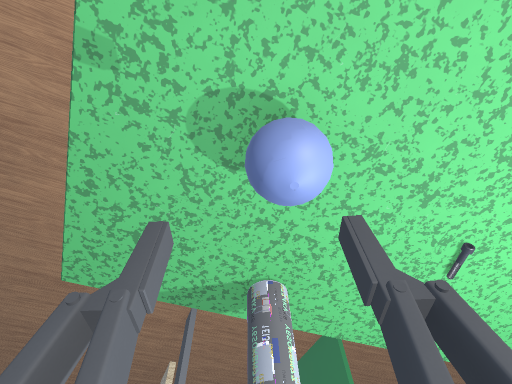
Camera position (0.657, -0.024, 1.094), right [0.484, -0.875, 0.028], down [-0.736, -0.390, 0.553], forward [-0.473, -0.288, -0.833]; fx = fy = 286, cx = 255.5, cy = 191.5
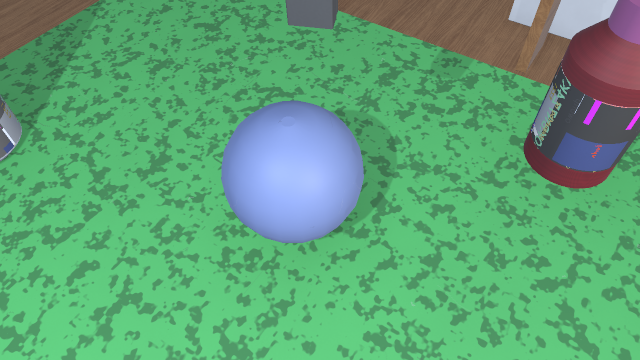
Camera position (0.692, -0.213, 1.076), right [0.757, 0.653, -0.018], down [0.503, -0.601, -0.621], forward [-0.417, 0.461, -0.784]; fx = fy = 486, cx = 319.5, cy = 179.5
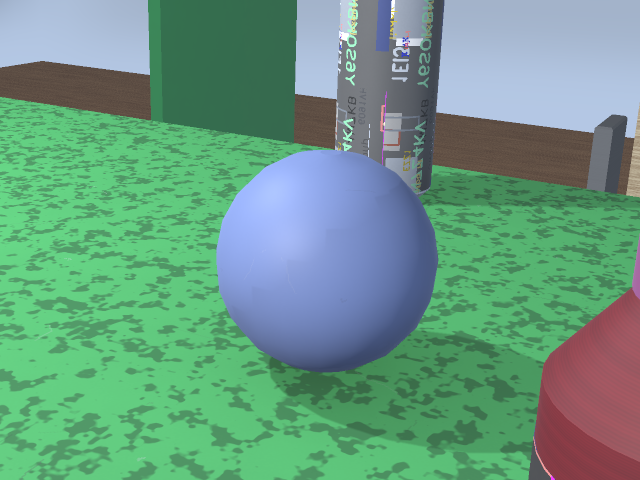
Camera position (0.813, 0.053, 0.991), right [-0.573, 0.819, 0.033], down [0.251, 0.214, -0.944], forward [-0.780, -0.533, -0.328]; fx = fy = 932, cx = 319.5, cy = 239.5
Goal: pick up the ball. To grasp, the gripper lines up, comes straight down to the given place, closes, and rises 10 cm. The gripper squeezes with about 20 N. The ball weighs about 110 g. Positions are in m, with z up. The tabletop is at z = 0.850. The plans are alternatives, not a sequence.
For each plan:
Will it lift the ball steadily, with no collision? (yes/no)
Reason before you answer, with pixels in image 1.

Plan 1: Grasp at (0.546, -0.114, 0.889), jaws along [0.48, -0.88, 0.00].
Open fingertips: (230, 196) and (325, 195)
Their height above the table: 0.039 m
Way in: clear.
The fingers overlap it by 0.023 m from their tips.
They meet a corner or a slope.
That's too steep for friction to hold.
Answer: no

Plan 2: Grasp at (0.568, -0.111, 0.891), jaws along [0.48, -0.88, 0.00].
Open fingertips: (239, 176) and (339, 175)
Their height above the table: 0.041 m
Way in: clear.
The fingers overlap it by 0.030 m from their tips.
Width at the pads: 0.069 m
Once gripped, the pads press on it about 15° from head-on.
Weight: about 110 g
Center of mass: (288, 162), 0.010 m horizontally from the middle of where it's gripped
The pads can hold that.
Answer: yes
